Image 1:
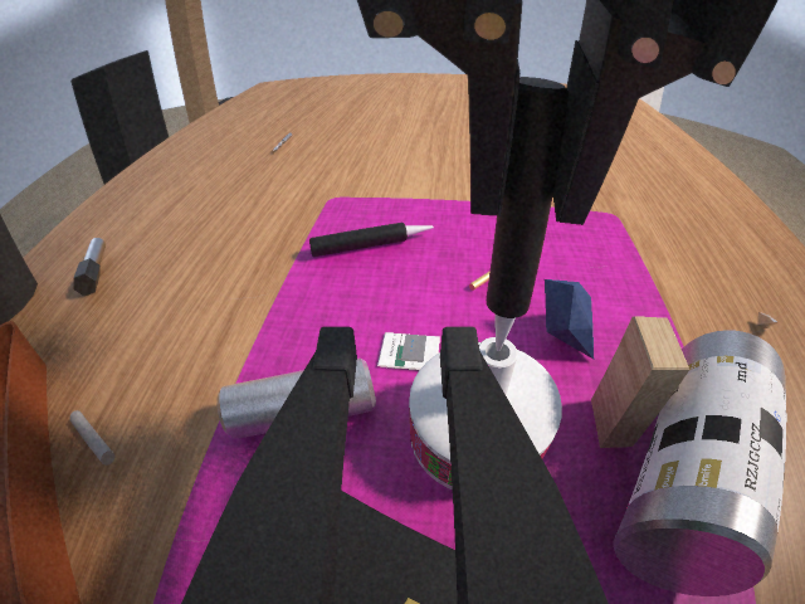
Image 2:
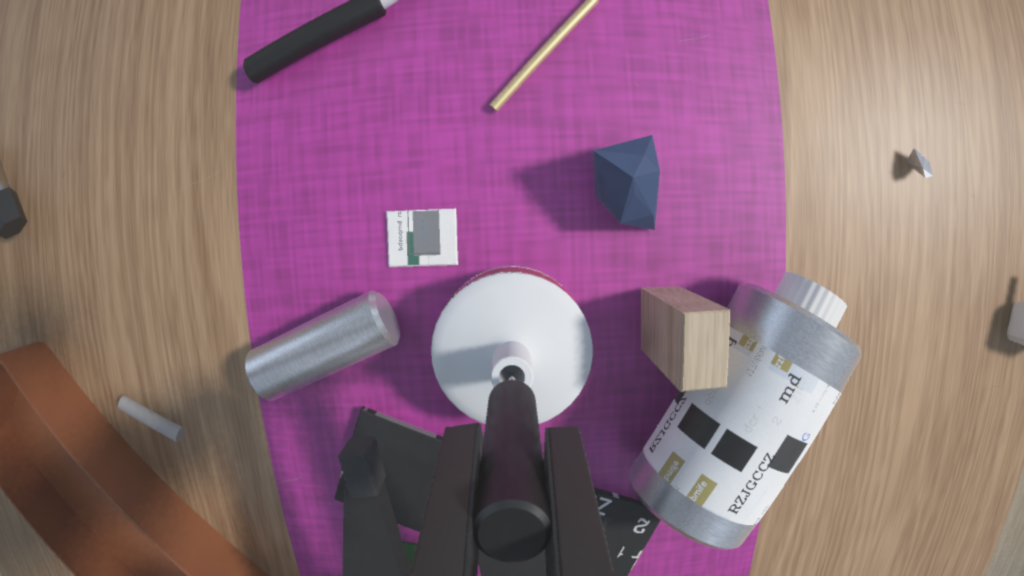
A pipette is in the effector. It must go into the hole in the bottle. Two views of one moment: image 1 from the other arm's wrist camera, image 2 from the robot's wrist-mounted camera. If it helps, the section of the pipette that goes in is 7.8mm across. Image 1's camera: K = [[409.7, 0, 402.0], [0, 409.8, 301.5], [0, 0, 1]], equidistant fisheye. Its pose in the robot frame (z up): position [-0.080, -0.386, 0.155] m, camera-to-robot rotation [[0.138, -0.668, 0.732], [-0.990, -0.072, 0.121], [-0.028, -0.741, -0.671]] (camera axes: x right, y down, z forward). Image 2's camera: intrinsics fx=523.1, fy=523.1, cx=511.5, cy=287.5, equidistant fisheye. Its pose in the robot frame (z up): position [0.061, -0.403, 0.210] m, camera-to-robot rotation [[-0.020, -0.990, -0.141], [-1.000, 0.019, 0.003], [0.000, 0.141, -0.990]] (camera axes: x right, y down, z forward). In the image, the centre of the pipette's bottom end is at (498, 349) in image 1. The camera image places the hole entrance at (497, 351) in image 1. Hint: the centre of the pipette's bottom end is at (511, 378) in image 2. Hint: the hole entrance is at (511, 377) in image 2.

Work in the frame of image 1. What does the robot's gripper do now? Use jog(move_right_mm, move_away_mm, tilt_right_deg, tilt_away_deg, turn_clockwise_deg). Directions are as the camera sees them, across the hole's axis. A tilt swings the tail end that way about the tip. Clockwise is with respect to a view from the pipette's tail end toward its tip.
jog(0.0, 0.1, 0, 0, 0)

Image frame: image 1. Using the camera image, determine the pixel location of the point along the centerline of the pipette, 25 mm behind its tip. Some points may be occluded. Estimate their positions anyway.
(509, 291)

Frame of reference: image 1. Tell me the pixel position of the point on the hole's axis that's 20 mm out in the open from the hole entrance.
(506, 306)

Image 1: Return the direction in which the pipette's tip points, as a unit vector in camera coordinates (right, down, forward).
[0.03, 0.74, 0.67]

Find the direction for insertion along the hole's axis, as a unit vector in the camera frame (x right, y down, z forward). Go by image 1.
[0.03, 0.74, 0.67]

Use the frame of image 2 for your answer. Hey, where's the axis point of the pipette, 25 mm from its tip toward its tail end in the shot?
(511, 407)

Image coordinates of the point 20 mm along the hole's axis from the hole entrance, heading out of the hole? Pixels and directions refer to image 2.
(511, 399)

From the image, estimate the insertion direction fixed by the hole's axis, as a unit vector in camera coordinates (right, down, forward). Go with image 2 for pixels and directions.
[0.00, -0.14, 0.99]

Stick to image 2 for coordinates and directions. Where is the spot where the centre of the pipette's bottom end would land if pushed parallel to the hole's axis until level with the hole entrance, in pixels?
(511, 377)

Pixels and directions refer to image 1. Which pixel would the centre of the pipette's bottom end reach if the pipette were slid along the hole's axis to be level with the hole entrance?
(497, 351)
